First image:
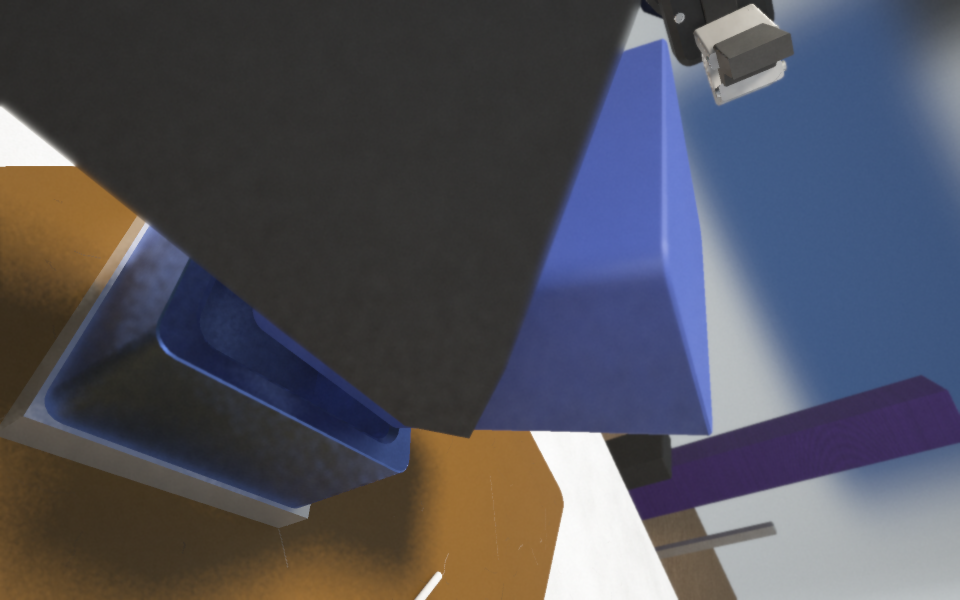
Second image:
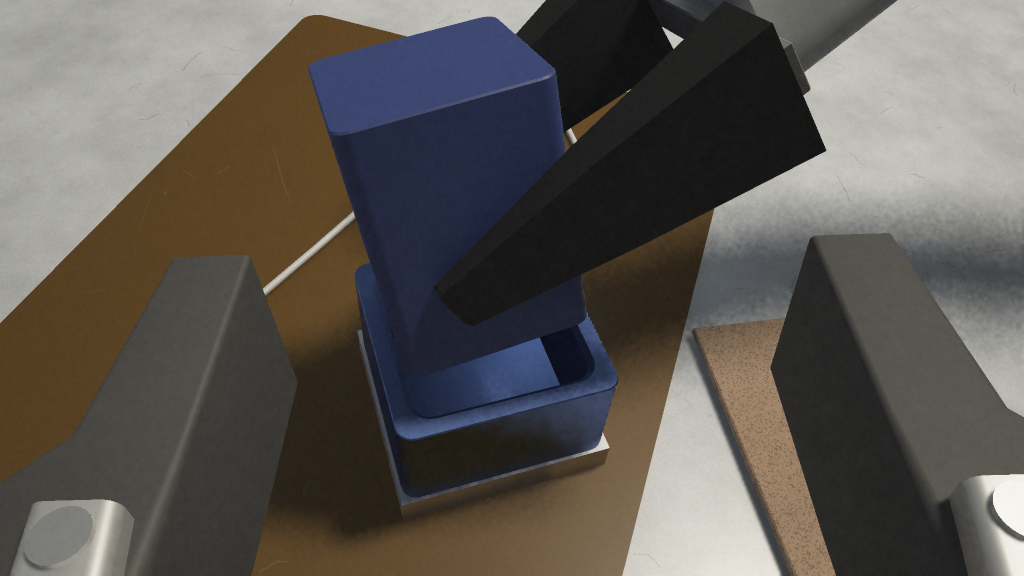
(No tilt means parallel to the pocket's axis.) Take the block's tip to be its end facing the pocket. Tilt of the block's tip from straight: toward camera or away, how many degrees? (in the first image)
Away, 9°

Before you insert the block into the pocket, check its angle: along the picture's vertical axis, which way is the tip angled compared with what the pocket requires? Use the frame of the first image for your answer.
Up

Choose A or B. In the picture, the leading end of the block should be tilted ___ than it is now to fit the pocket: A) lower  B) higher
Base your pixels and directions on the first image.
A

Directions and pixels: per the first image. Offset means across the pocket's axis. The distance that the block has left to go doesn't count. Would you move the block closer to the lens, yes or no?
Yes

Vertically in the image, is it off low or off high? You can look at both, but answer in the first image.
Low

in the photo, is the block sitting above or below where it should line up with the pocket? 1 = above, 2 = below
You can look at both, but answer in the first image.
2
